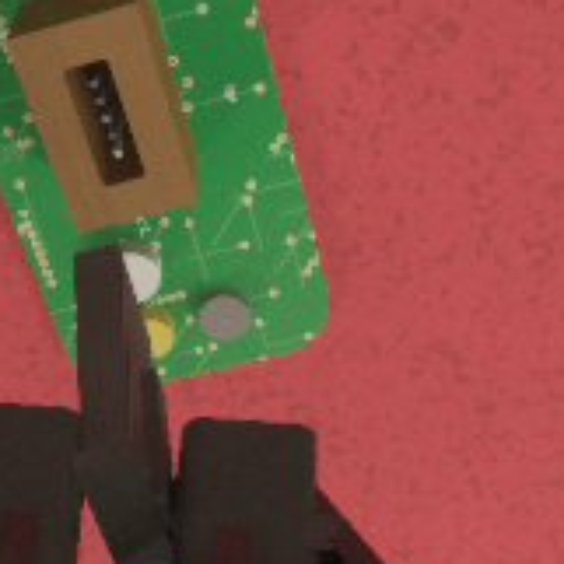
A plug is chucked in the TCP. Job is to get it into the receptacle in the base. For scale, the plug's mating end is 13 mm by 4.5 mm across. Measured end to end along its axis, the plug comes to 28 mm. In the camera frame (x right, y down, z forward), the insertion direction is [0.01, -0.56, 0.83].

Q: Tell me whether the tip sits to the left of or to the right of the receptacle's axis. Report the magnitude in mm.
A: right, 3 mm
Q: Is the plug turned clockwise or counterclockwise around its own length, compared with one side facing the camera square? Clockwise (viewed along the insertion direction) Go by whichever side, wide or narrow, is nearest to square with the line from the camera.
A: counterclockwise
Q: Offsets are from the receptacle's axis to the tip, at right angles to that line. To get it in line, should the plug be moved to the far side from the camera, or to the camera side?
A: To the camera side, 10 mm.
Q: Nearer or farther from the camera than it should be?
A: farther
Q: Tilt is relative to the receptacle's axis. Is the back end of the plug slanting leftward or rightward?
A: It slants rightward.
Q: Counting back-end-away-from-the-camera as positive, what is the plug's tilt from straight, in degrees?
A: 9.2 degrees
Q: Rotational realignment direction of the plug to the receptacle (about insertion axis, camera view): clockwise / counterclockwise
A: counterclockwise
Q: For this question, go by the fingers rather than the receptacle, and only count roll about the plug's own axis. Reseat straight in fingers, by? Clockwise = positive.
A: +16.9°
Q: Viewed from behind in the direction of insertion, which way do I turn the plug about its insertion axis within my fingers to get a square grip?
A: Clockwise
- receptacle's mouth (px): [105, 124]
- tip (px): [113, 297]
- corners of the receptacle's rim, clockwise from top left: [61, 70], [107, 57], [146, 176], [103, 187]
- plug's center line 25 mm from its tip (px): [127, 498]
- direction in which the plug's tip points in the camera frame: [-0.09, -0.70, 0.71]
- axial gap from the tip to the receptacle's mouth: 16 mm
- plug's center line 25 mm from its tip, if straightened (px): [94, 459]
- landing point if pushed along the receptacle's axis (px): [121, 220]
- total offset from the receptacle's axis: 11 mm
